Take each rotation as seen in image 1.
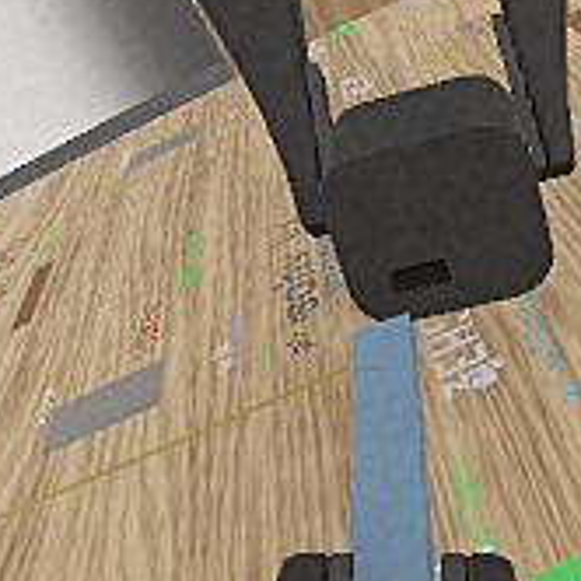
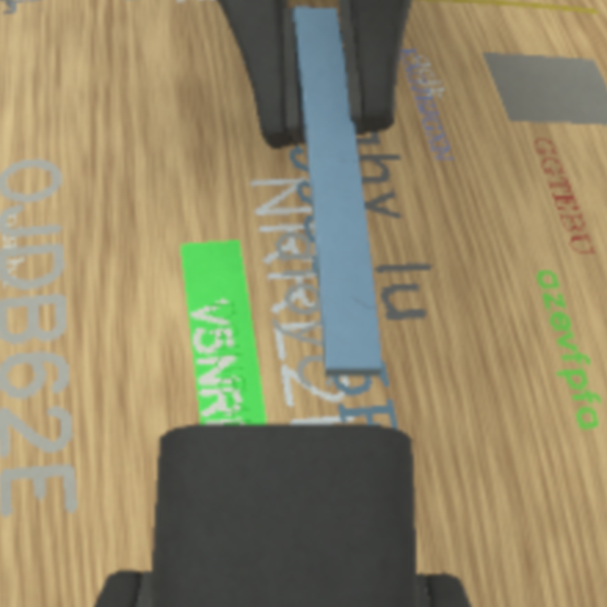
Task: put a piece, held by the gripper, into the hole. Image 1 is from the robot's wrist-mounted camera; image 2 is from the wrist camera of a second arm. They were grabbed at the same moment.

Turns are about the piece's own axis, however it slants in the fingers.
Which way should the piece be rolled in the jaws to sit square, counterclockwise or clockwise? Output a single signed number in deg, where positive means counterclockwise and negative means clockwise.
-19
